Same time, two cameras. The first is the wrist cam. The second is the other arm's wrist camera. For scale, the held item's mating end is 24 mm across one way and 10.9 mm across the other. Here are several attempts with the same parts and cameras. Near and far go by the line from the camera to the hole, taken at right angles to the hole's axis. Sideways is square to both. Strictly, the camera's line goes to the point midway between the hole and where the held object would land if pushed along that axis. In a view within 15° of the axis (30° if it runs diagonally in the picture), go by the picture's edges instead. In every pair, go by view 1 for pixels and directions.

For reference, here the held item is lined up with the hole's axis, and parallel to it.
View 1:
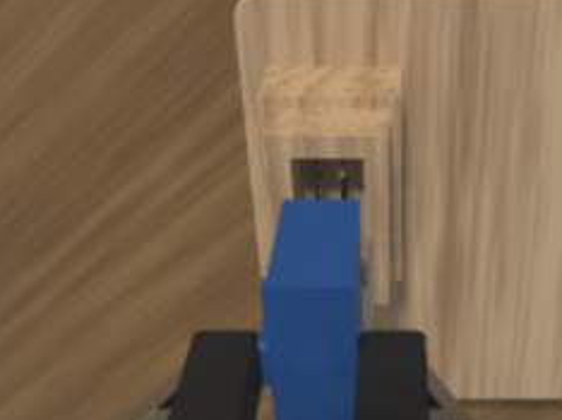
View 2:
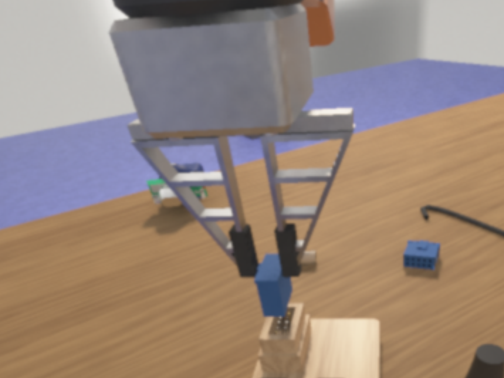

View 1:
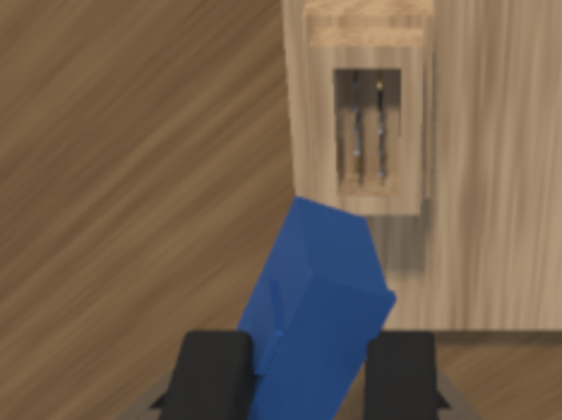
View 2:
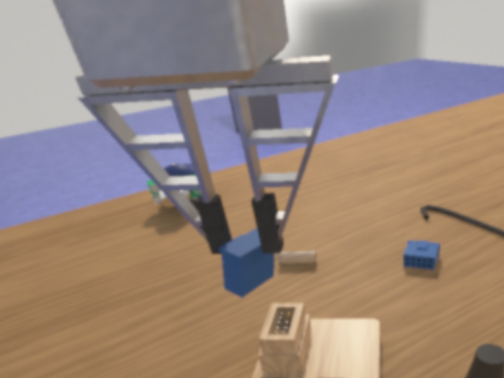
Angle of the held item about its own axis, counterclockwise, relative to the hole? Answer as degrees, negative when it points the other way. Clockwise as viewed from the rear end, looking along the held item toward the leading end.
-25

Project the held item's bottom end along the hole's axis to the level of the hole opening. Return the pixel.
(315, 179)

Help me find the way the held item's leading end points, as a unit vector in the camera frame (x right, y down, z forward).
[-0.19, -0.51, 0.84]

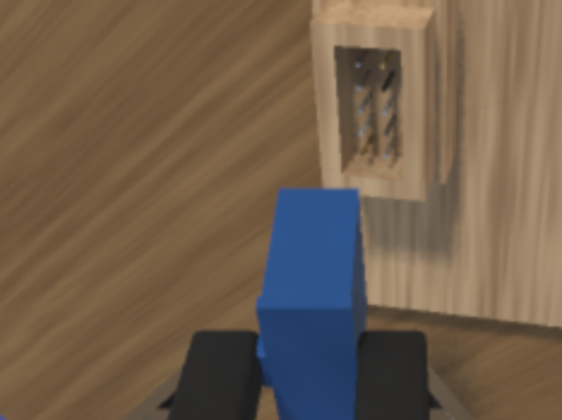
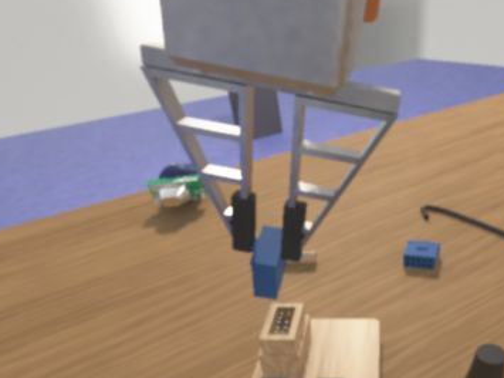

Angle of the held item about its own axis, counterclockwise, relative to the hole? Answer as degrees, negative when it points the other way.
-1

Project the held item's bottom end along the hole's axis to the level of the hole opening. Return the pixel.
(373, 151)

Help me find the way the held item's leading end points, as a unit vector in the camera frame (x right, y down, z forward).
[0.02, -0.71, 0.70]

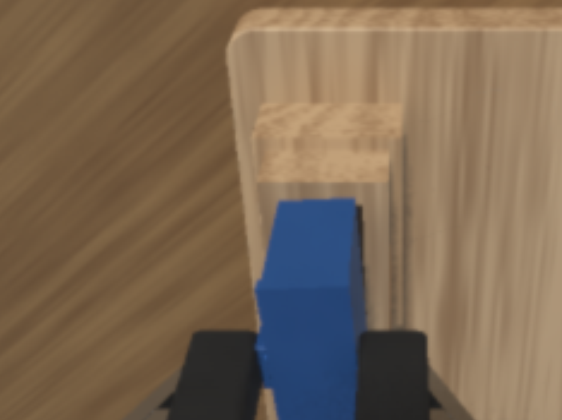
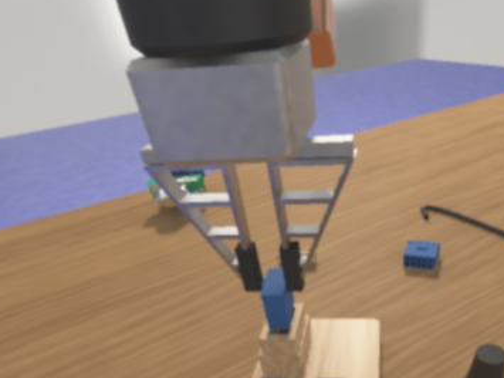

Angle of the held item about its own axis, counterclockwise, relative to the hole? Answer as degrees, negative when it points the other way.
3

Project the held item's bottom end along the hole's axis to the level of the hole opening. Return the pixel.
(325, 261)

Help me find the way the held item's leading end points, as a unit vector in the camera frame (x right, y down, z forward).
[0.00, -0.55, 0.83]

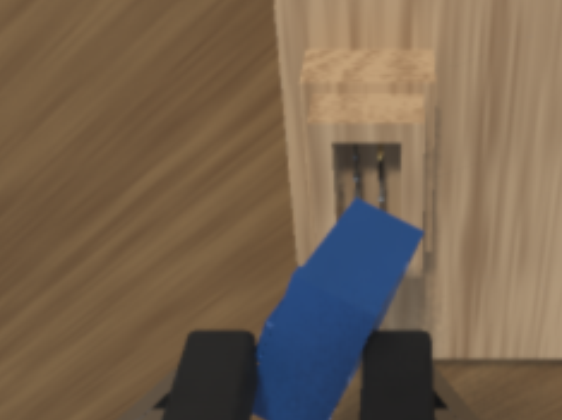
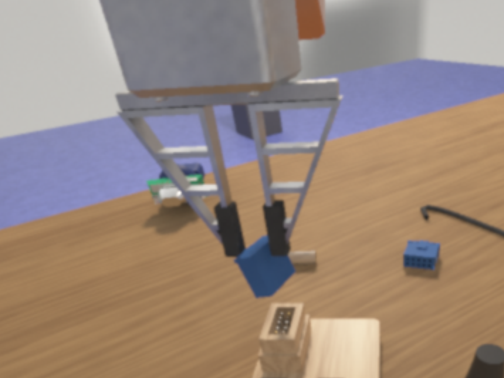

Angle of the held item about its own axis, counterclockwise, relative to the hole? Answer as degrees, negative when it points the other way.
-20

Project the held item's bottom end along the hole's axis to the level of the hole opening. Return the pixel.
(368, 193)

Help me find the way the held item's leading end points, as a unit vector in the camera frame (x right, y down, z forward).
[0.31, -0.49, 0.81]
